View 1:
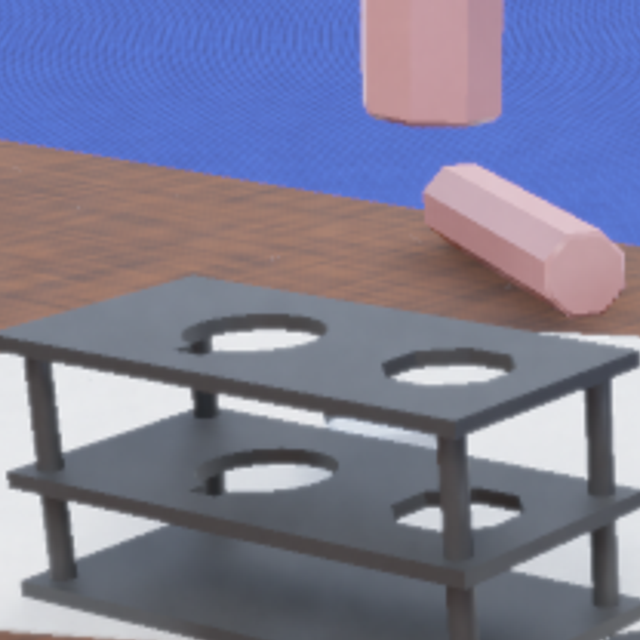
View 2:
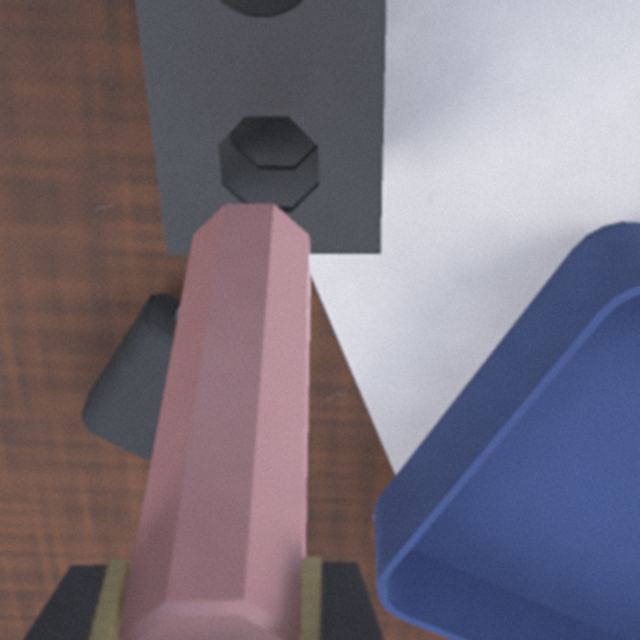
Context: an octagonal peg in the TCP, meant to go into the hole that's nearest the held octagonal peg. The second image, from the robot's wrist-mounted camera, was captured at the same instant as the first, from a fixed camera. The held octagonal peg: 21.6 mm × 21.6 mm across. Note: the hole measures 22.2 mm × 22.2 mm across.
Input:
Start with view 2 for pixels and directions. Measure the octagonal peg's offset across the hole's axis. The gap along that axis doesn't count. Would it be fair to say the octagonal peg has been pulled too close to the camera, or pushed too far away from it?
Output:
pushed
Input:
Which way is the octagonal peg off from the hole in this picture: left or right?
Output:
left
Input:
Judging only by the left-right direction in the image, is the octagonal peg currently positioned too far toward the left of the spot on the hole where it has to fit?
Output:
Yes
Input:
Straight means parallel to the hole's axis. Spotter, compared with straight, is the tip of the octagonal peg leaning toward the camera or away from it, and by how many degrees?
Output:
Toward the camera, 4°
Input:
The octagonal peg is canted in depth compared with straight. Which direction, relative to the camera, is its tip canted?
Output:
Toward the camera
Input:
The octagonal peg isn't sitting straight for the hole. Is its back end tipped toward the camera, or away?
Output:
Away
